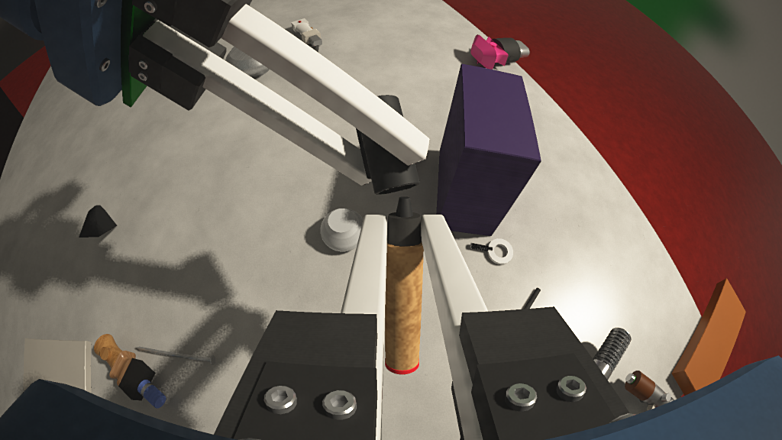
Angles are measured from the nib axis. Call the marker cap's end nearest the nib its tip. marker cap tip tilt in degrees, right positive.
13

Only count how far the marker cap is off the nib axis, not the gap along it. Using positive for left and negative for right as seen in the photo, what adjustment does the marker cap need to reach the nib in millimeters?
-2.8 mm

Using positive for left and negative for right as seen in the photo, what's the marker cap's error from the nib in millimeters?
+2.8 mm

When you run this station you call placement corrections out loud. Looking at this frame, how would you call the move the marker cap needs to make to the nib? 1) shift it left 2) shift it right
2

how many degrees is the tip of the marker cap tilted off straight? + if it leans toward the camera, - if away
+15°
